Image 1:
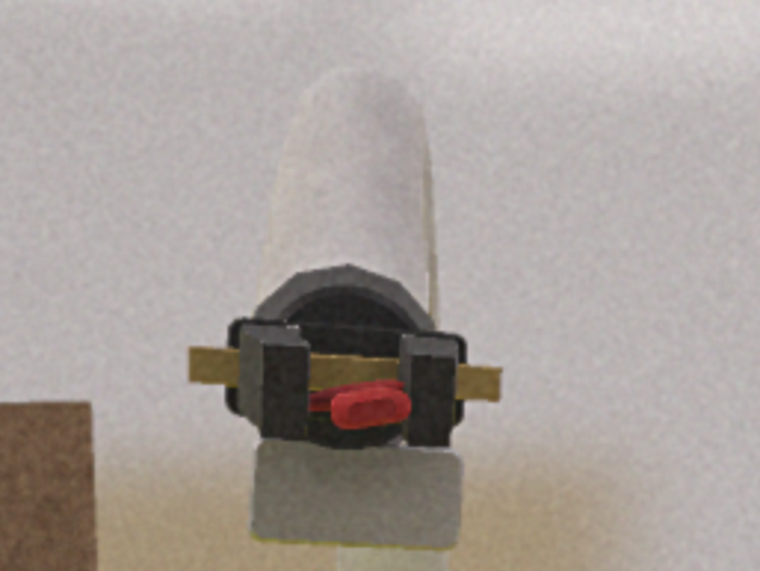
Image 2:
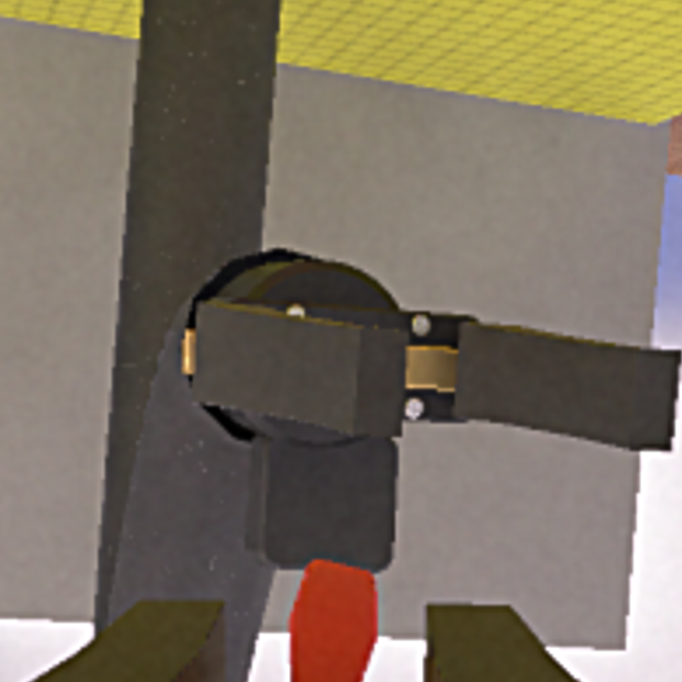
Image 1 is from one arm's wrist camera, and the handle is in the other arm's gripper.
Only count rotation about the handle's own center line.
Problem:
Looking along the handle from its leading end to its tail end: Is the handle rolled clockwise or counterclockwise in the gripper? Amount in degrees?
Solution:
Counterclockwise, 12.7°
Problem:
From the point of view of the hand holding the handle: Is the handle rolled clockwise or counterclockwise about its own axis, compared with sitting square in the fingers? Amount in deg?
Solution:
Clockwise, 12.7°
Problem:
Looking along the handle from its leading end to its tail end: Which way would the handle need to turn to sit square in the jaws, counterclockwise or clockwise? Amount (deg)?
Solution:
Clockwise, 12.7°
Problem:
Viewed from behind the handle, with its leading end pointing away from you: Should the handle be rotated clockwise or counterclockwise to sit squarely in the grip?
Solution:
Counterclockwise
